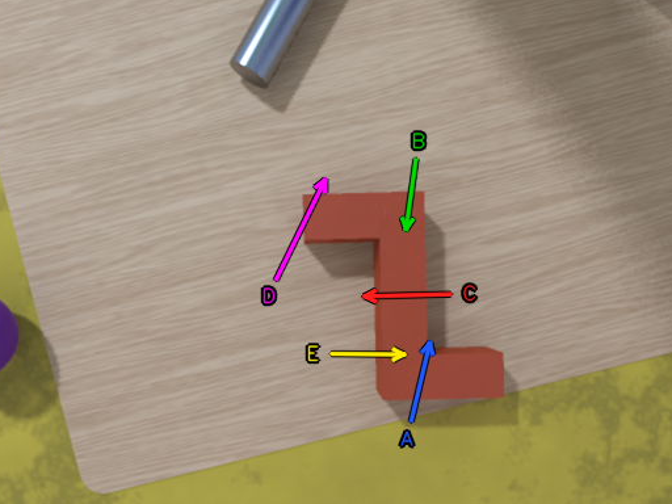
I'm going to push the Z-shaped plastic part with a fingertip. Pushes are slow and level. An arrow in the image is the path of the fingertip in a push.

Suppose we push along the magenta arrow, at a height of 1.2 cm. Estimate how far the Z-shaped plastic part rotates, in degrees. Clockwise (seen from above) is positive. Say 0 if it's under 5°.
29
